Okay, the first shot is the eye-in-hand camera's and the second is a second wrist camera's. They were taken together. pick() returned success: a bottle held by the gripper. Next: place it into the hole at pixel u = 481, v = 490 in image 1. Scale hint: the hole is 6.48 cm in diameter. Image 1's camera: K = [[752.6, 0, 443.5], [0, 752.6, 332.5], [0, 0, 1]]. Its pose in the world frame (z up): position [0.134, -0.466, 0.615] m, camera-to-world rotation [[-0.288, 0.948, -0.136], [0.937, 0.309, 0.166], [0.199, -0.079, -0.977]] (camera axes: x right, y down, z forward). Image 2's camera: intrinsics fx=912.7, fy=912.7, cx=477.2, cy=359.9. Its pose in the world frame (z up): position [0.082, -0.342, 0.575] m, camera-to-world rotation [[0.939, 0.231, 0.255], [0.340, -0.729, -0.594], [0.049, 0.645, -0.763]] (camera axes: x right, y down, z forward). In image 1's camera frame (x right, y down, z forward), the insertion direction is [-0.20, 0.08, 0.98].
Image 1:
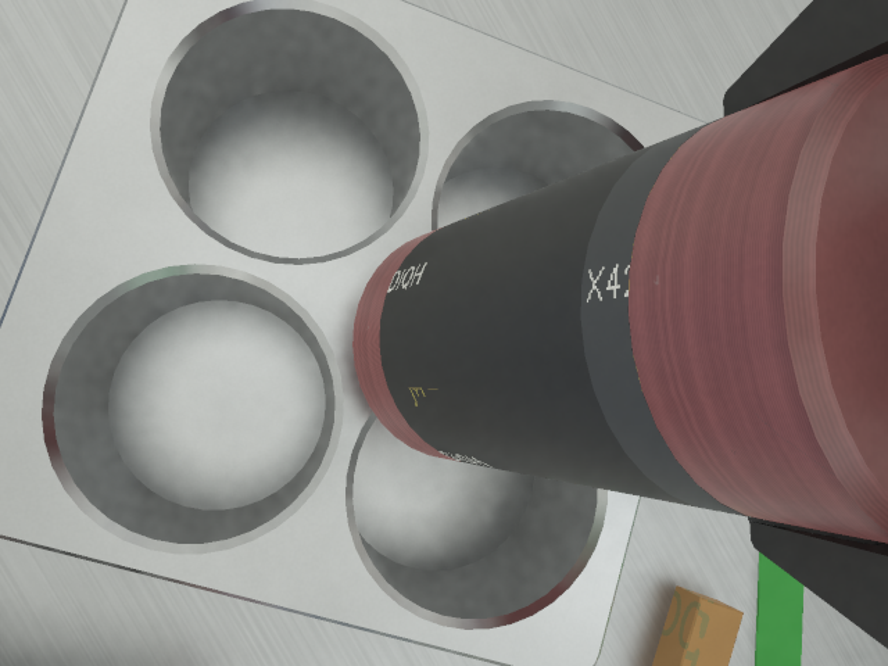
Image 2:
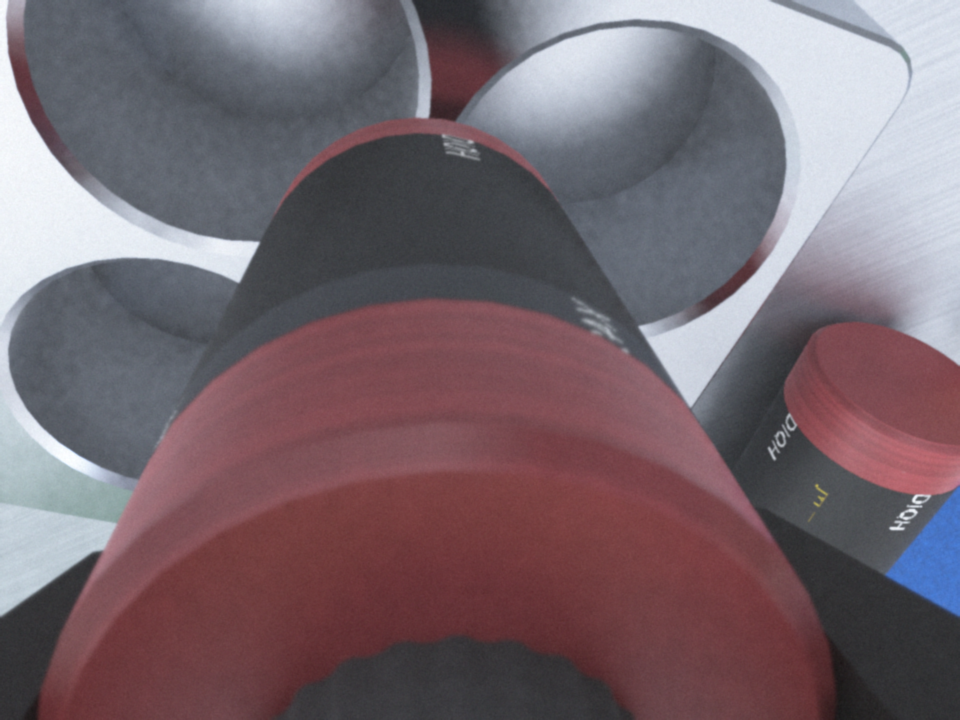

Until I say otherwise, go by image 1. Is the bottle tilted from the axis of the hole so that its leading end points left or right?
left
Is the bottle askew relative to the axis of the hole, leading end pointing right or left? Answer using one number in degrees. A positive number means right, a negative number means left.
-16
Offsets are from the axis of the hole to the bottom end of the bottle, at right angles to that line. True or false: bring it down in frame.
True
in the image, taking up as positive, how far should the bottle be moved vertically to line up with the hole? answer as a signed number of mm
-36.4 mm
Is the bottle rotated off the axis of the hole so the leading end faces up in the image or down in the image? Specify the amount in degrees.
up, 1°
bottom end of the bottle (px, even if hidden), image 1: (456,344)
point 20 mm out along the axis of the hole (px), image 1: (503,501)
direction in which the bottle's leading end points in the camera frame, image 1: [-0.47, 0.06, 0.88]
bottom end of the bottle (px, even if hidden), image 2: (421,269)
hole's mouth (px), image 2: (615,203)
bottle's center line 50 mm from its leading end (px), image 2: (427,386)
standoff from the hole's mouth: 10.0 mm
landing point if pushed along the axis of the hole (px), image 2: (420,239)
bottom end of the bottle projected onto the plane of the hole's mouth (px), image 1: (447,346)
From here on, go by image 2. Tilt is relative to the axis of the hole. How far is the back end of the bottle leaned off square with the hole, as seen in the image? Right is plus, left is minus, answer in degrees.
4°
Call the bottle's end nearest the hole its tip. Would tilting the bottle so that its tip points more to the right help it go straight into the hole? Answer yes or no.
yes
